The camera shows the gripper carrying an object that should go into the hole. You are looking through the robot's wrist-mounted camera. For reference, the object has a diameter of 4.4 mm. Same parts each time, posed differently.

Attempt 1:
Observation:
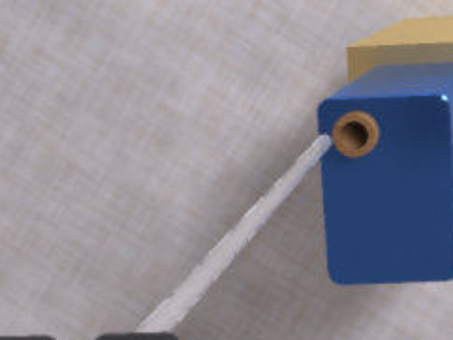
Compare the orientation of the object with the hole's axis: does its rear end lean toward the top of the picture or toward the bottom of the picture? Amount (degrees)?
0 deg

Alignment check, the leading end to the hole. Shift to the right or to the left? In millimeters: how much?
Left, 0.6 mm
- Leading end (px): (324, 141)
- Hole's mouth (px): (353, 135)
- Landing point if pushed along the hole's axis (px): (355, 116)
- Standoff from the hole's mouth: 24.3 mm

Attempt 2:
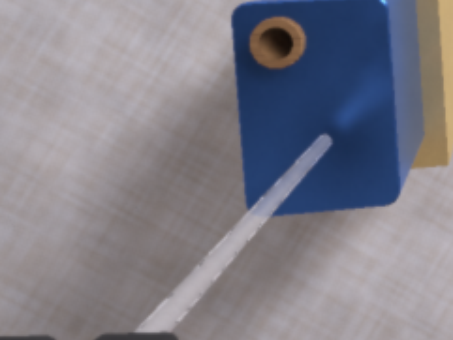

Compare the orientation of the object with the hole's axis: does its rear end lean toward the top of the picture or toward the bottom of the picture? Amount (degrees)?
0 deg

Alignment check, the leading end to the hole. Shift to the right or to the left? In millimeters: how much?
Left, 15.3 mm
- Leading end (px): (324, 141)
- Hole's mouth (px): (275, 43)
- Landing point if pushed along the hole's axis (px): (327, 138)
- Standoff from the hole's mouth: 2.6 mm

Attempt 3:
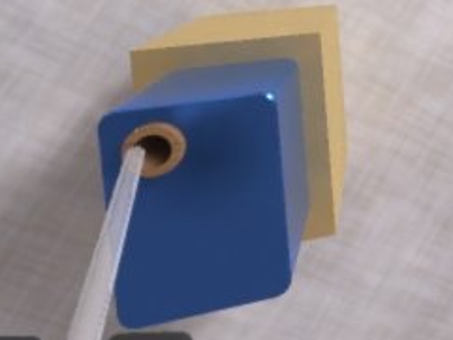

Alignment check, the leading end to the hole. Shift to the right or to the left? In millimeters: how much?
Right, 0.1 mm
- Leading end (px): (135, 154)
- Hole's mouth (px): (151, 151)
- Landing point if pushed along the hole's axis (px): (150, 139)
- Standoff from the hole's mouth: 11.3 mm

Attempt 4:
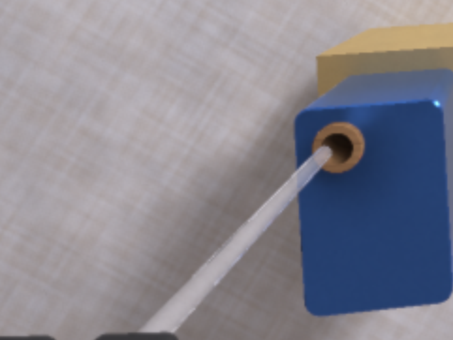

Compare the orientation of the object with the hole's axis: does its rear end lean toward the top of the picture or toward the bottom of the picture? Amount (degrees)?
0 deg

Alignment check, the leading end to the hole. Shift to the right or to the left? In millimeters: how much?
Right, 1.4 mm
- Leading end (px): (324, 152)
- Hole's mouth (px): (336, 148)
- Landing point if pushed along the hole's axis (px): (332, 144)
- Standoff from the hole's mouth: 7.8 mm

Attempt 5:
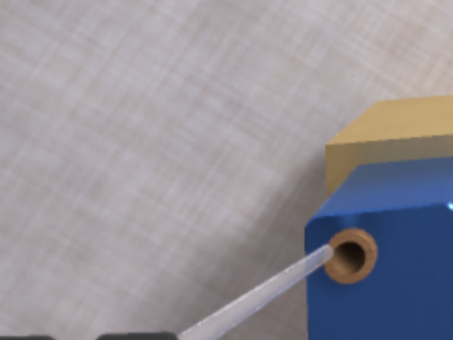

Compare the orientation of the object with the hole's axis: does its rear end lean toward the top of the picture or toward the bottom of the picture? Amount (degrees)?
Up, 14 deg

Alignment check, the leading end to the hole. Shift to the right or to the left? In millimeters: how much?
Right, 5.2 mm
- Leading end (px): (326, 253)
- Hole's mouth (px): (348, 258)
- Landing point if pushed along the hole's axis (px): (332, 244)
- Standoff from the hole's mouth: 5.8 mm
